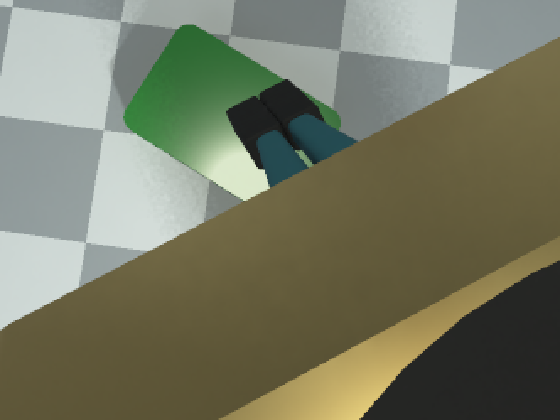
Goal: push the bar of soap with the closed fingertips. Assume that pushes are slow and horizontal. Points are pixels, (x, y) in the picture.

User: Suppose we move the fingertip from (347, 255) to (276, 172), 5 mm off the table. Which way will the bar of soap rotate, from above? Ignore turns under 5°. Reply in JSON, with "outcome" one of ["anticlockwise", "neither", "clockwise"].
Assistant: {"outcome": "neither"}
